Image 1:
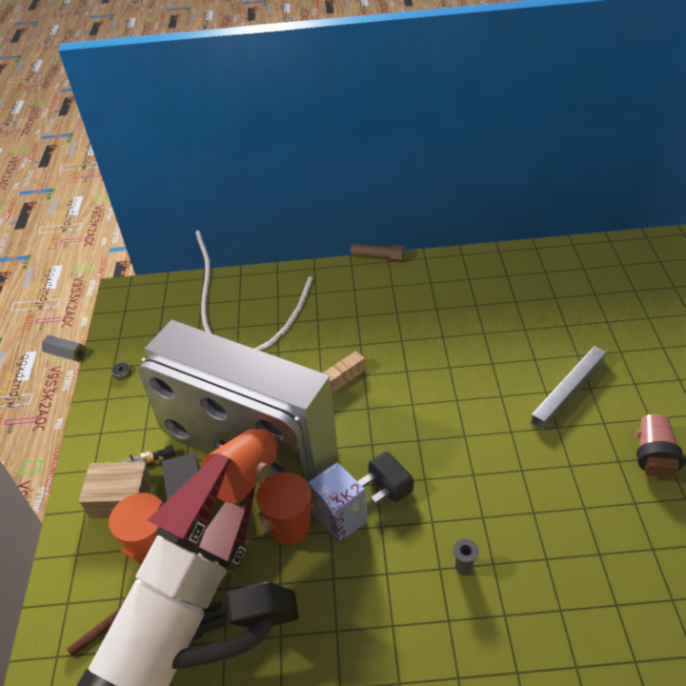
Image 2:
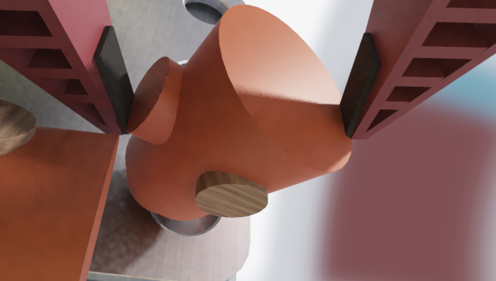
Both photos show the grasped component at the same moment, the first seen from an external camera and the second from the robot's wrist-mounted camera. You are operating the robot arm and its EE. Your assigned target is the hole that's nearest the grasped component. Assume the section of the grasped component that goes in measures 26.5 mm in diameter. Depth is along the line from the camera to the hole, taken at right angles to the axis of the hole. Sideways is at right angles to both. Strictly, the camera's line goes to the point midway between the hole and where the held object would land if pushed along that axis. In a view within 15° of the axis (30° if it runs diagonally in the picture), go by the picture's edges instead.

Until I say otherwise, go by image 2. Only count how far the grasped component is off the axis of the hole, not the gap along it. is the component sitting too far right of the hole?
no

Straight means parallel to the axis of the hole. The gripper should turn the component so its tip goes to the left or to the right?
So the tip goes to the right.
